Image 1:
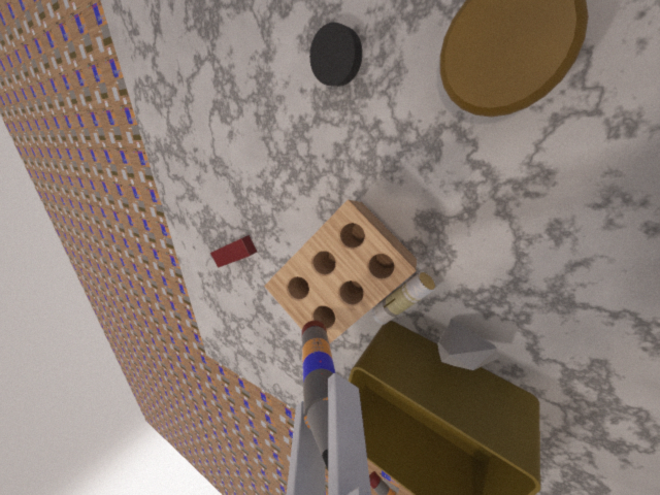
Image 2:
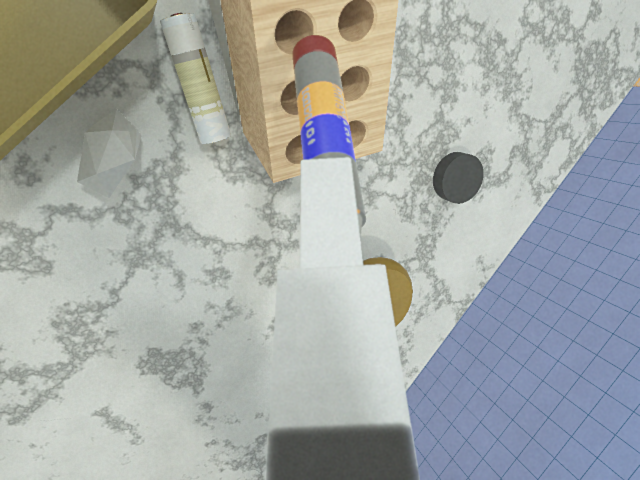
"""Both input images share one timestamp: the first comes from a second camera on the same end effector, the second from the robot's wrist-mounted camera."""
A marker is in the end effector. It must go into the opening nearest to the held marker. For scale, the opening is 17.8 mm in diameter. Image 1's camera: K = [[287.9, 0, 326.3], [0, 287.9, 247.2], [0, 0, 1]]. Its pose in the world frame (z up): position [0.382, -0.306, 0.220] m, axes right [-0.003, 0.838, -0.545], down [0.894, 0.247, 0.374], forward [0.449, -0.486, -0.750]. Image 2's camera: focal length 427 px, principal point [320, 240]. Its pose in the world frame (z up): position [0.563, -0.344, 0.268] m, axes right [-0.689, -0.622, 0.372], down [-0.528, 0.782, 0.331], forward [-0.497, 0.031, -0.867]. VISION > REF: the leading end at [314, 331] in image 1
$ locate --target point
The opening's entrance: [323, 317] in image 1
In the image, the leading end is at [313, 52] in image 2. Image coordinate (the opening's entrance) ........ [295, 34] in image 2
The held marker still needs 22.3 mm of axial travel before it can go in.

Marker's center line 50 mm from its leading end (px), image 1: [319, 375]
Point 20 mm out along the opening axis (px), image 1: [314, 327]
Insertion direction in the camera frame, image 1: [0.30, -0.11, 0.95]
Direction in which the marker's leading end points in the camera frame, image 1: [-0.10, -0.17, 0.98]
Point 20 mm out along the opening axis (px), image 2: [314, 52]
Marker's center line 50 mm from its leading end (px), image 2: [328, 152]
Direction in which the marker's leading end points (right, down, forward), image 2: [-0.10, -0.87, 0.48]
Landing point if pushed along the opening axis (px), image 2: [292, 32]
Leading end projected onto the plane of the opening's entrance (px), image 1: [324, 319]

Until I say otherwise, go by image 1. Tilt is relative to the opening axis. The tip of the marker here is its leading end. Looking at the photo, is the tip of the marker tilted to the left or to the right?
To the left.

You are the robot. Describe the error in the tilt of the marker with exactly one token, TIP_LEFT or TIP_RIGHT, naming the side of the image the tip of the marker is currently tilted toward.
TIP_LEFT

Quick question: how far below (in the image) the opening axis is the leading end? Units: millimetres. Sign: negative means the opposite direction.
+1.6

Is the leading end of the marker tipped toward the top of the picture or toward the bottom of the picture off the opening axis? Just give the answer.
Up

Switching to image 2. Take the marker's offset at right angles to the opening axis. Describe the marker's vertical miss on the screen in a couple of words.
Too far up

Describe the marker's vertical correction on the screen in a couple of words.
Move it down
